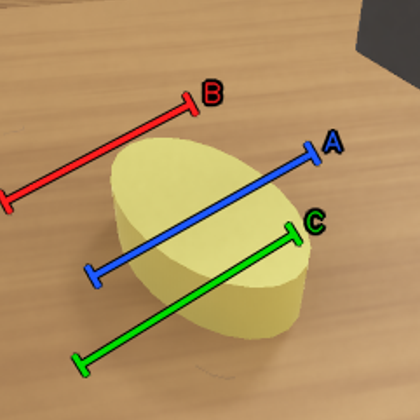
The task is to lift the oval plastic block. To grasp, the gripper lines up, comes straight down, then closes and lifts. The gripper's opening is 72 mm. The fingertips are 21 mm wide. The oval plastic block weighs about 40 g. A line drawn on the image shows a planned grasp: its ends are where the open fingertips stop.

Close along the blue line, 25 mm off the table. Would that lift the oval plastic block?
No
